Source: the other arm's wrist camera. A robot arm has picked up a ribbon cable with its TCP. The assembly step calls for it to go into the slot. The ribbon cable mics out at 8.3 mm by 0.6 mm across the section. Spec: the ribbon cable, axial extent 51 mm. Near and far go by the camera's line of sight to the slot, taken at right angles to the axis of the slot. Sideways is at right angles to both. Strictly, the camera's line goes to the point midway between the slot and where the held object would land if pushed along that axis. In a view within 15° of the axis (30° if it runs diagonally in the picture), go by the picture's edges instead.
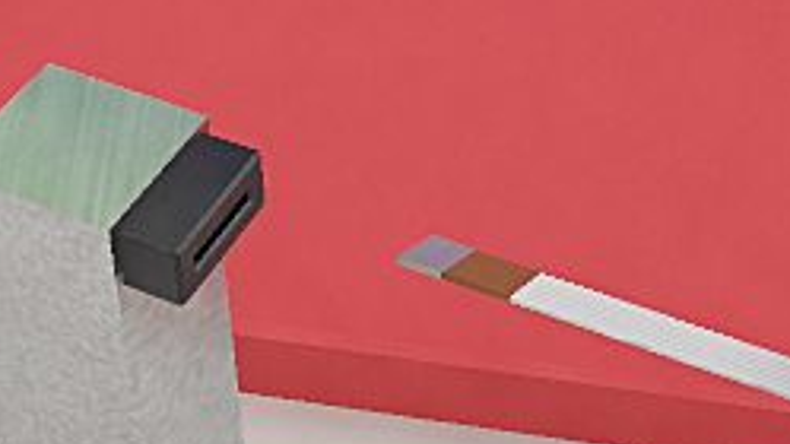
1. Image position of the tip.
x=414, y=248

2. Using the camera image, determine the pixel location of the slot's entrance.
x=224, y=228

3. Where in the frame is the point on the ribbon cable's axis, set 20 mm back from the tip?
x=642, y=327

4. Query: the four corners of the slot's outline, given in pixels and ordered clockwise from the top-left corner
x=250, y=189, x=251, y=201, x=197, y=268, x=195, y=256

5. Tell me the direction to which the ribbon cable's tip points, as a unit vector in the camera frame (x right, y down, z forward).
[-0.91, -0.23, 0.35]

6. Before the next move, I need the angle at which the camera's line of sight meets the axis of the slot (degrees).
65°

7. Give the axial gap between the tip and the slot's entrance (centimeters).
1.90 cm

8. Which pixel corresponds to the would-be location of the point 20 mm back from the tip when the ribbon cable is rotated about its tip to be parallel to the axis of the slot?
x=639, y=327

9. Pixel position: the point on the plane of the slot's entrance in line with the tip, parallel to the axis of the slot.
x=220, y=180

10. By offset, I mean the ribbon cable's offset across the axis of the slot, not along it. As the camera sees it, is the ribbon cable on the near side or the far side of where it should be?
the near side

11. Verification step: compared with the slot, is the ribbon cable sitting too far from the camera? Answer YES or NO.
NO

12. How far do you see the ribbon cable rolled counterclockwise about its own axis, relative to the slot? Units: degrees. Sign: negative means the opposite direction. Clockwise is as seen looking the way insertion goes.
-30

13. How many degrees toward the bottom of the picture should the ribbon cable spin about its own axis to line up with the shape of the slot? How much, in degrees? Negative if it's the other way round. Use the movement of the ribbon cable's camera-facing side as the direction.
30

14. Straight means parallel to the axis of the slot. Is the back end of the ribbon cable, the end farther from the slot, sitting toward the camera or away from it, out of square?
Away from it
